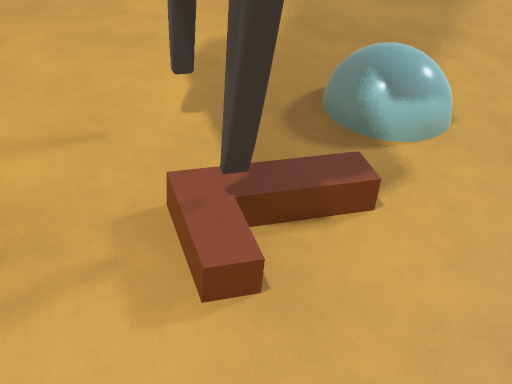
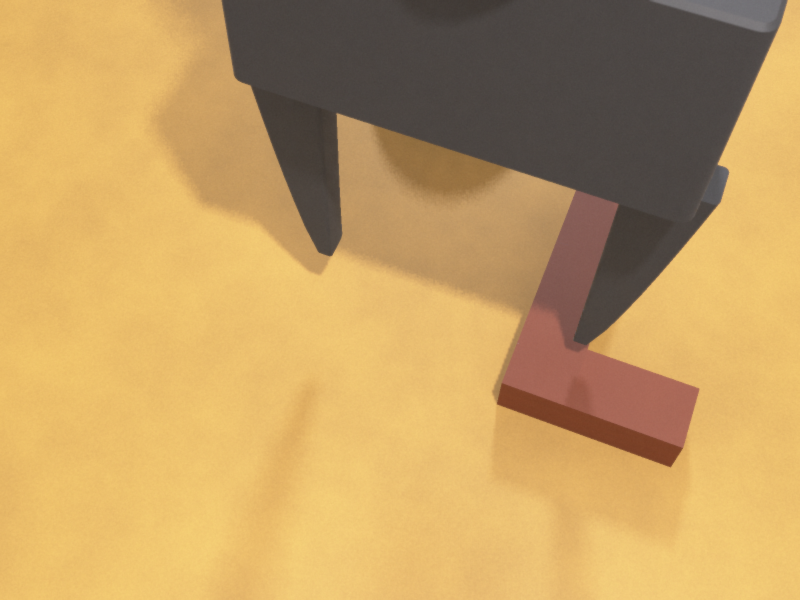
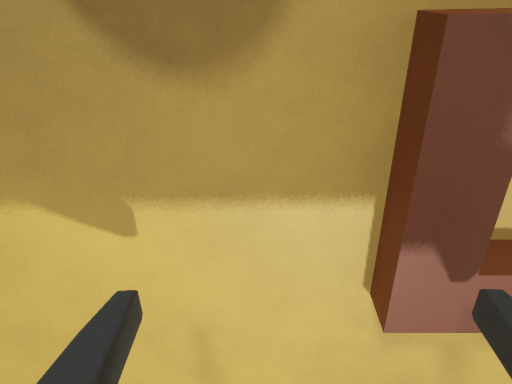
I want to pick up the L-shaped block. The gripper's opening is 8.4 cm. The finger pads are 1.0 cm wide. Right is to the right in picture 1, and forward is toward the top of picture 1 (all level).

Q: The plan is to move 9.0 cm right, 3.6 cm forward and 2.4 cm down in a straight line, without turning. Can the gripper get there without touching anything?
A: No.
